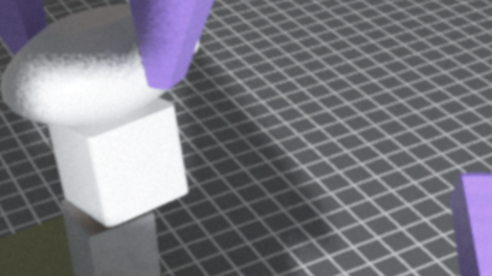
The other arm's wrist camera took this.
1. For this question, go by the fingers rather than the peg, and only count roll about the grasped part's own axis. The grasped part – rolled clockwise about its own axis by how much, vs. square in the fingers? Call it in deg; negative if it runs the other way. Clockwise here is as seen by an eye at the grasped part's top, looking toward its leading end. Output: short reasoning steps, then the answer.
Across its leading end, its midline runs from (85, 212) to (165, 178)
Square in the fingers, that would run from (96, 217) to (153, 174)
So it's rolled about 21° clockwise
So: 21

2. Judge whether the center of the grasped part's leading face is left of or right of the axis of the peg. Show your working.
Leading end at (126, 194), peg at (106, 206)
Gap along the axis ≈ 6.0 mm
Pushed straight on, it lands at (128, 214)
Its miss has a component of 20.5 px right
Scale that way ≈ 4.14 px/mm
Offset = 20.5 / 4.14 = 5.0 mm
So: right

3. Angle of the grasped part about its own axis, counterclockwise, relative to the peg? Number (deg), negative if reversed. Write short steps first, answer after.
Across its leading end, its midline runs from (85, 212) to (165, 178)
Matched to the peg, that would run from (82, 210) to (167, 179)
So it's rolled about 7° counterclockwise
So: 7

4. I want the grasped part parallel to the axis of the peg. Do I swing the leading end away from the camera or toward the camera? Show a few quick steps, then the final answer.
If it were straight, the grasped part would be seen about 54° from end-on
It's seen about 63° from end-on
Its top leans 63 - 54 = 9° away from the camera, so its leading end points toward the camera
So: away

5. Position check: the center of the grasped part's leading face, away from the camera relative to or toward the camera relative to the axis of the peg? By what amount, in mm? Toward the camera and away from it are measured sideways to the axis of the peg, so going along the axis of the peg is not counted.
toward, 4.3 mm

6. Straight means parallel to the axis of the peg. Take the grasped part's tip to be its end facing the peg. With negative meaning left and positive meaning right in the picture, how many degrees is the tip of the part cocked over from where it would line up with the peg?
3°

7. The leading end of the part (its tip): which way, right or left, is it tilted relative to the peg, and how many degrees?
Right, 3°

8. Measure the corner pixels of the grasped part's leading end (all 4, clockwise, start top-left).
(63, 197), (141, 164), (190, 192), (109, 228)

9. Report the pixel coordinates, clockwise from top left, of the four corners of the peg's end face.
(61, 200), (123, 178), (153, 213), (88, 237)

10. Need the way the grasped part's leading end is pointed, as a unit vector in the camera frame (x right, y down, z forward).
[0.14, 0.88, 0.46]
